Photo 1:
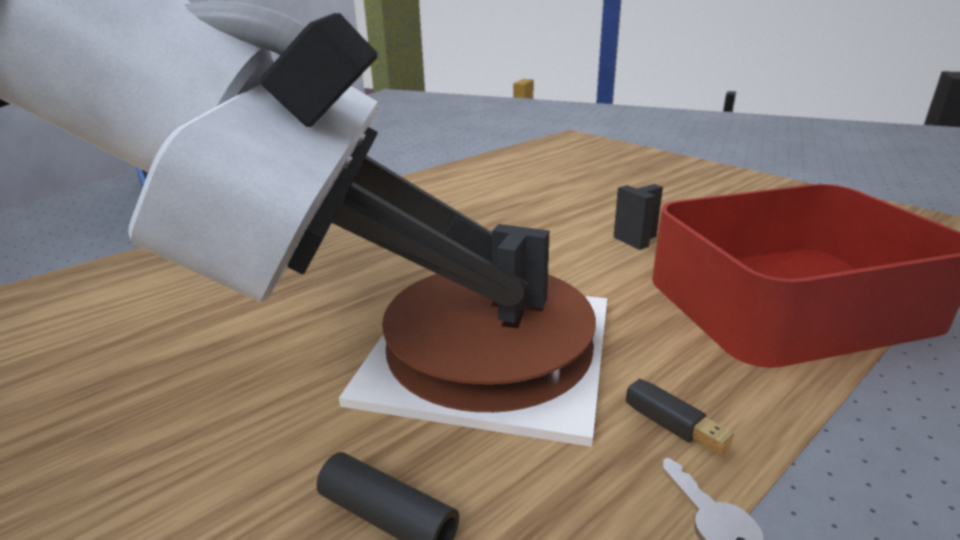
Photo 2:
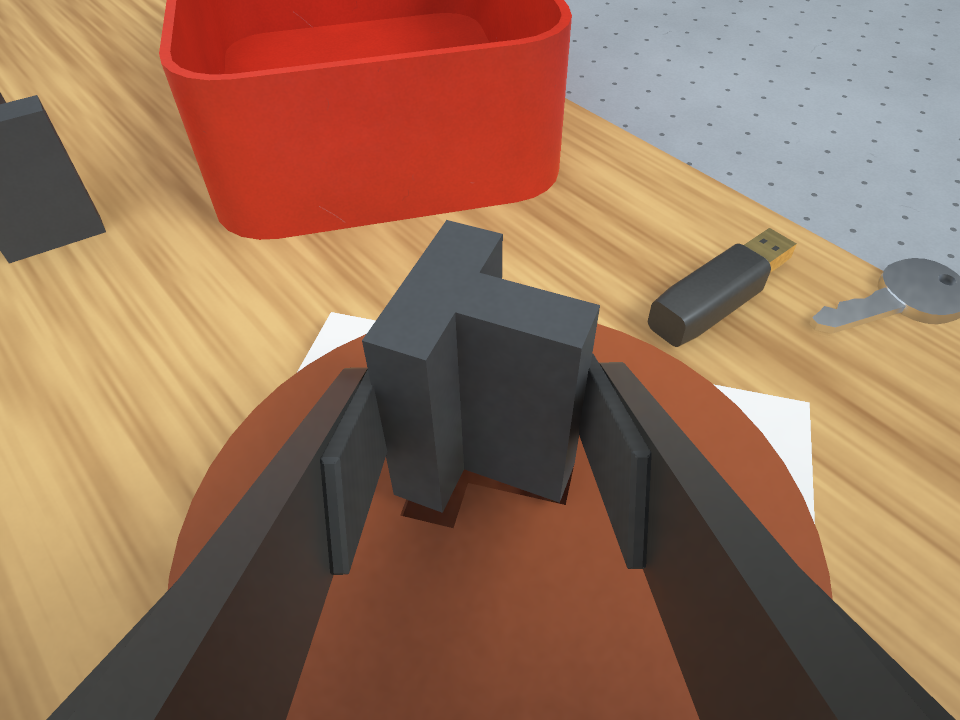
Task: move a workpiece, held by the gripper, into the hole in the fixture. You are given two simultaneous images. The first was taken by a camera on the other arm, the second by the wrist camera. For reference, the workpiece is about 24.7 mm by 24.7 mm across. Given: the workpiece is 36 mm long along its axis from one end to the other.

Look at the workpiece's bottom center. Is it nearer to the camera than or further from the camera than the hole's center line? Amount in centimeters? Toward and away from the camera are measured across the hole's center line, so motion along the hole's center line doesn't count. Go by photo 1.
0.0 cm

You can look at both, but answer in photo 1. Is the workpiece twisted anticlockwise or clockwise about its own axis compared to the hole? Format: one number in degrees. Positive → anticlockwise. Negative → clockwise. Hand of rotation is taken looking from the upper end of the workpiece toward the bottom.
-7

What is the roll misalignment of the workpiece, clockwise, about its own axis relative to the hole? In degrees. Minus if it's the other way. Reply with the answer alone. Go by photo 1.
7
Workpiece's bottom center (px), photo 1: (514, 307)
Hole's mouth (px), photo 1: (514, 313)
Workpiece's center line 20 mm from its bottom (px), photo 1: (514, 270)
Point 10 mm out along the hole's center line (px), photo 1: (514, 294)
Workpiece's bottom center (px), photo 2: (495, 458)
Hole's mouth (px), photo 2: (495, 467)
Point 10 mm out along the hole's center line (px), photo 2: (496, 432)
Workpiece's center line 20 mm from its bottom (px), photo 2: (495, 381)
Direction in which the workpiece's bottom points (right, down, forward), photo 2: [0.01, 0.65, 0.76]
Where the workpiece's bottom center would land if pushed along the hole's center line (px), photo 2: (495, 467)
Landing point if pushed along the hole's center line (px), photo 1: (514, 312)

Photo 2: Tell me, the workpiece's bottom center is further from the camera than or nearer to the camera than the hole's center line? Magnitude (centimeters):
0.0 cm
